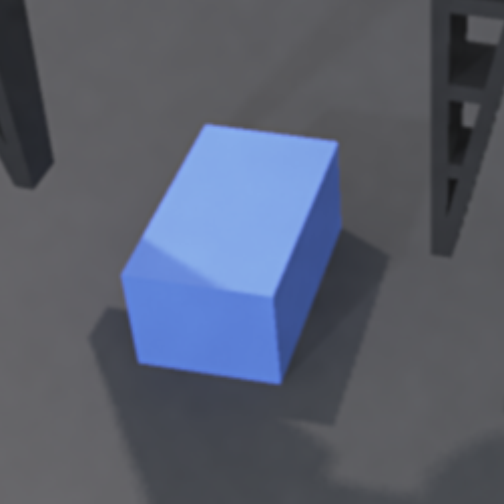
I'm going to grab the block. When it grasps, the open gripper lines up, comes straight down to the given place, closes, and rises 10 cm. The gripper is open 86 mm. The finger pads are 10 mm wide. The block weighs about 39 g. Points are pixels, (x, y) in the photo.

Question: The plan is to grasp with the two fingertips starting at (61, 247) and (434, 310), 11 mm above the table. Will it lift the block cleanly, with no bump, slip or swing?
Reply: Yes.
